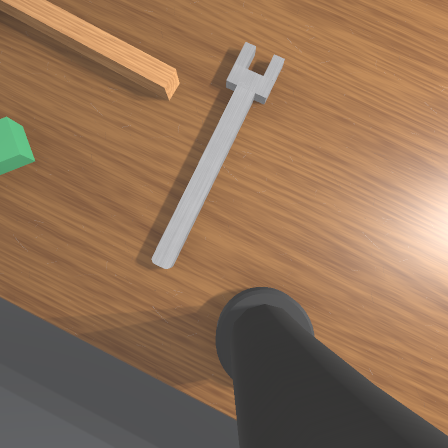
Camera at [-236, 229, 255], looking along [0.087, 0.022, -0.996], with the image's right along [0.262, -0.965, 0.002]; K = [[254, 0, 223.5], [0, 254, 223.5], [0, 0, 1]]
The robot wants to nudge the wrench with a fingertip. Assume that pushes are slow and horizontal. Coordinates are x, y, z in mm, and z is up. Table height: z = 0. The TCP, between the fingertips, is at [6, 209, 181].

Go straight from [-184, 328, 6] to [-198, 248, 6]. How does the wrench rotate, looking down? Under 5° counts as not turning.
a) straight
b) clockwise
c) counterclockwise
c
